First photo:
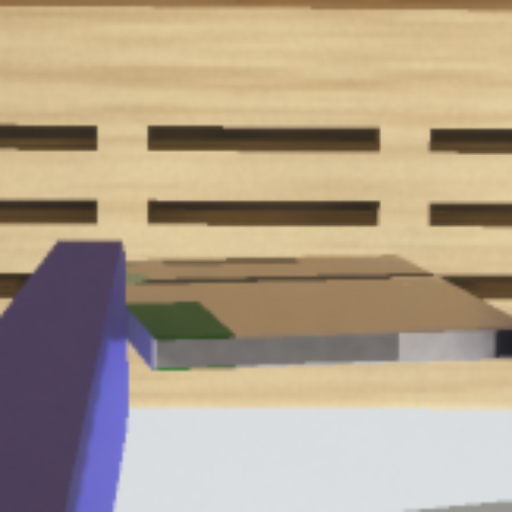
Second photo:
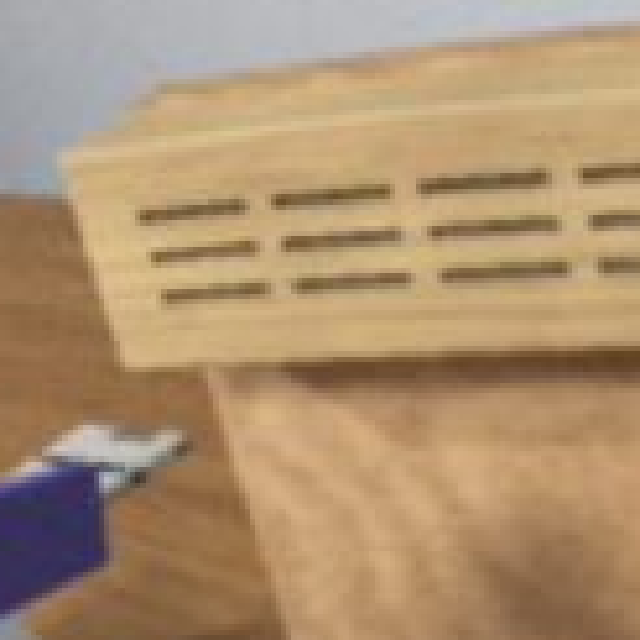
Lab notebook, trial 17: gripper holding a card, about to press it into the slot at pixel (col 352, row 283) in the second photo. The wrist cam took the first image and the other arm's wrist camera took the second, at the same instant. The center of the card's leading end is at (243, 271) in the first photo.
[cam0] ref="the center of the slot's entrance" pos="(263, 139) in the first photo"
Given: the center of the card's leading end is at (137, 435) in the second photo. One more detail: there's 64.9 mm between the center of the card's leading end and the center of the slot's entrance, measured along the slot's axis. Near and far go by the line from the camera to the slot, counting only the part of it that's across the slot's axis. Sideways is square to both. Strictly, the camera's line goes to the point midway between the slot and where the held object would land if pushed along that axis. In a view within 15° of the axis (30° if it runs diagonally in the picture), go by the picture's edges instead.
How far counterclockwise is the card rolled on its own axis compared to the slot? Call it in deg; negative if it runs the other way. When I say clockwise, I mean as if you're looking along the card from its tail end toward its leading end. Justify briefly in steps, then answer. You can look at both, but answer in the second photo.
Across its leading end, its midline runs from (135, 429) to (140, 442)
Matched to the slot, that would run from (135, 429) to (140, 442)
So it's rolled about 0°
So: 0
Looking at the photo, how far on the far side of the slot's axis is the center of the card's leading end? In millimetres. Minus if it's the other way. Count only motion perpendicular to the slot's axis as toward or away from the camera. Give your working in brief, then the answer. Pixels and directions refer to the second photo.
Leading end at (137, 435), slot at (352, 283)
Gap along the axis ≈ 64.9 mm
Pushed straight in, it lands at (356, 261)
Its miss has a component of 16.1 px to the near side
Scale that way ≈ 4.61 px/mm
Offset = 16.1 / 4.61 = 3.5 mm
So: -3.5
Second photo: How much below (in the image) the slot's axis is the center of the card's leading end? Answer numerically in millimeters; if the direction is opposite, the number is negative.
-2.4
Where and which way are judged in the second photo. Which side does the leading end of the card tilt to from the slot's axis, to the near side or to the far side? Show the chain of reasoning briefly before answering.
Leading end at (137, 435)
10 mm back along its center line: (88, 468)
If it were straight, that would be at (98, 468)
The difference has a component of 8.5 px to the far side
At about 4.73 px/mm, that's 8.5 / 4.73 = 1.8 mm
Its tail end leans asin(1.8 / 10) = 10° that way, so its leading end points to the near side
So: near side
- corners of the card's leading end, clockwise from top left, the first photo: (85, 260), (396, 254), (396, 281), (85, 288)
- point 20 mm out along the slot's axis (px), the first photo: (265, 159)
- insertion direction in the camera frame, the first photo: [-0.04, -0.12, 0.99]
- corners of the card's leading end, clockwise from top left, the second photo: (85, 424), (189, 435), (193, 448), (89, 436)
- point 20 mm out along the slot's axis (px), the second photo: (292, 331)
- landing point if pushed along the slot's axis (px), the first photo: (244, 174)
